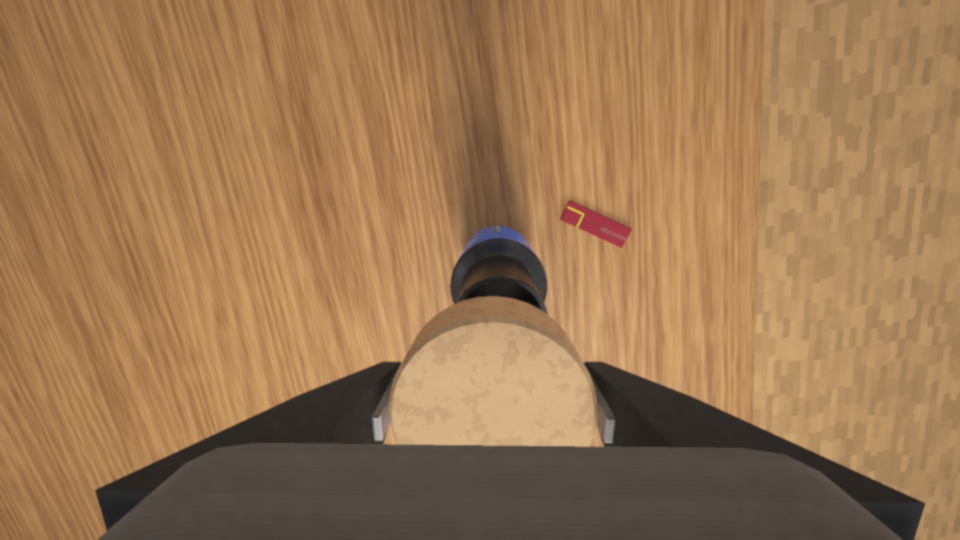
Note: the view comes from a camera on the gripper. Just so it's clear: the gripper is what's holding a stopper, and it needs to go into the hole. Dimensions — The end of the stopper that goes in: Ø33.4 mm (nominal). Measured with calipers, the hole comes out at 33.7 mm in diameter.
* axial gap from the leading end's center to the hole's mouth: 12.7 mm
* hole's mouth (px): (500, 322)
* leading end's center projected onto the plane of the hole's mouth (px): (491, 322)
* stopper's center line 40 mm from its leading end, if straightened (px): (490, 403)
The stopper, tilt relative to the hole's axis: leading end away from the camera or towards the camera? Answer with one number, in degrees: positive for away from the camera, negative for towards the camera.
0
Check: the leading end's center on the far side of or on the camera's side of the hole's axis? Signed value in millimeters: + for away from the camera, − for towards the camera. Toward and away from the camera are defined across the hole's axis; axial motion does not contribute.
0.0
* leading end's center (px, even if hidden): (491, 335)
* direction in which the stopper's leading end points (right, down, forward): [0.03, -0.21, 0.98]
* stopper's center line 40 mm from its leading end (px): (492, 402)
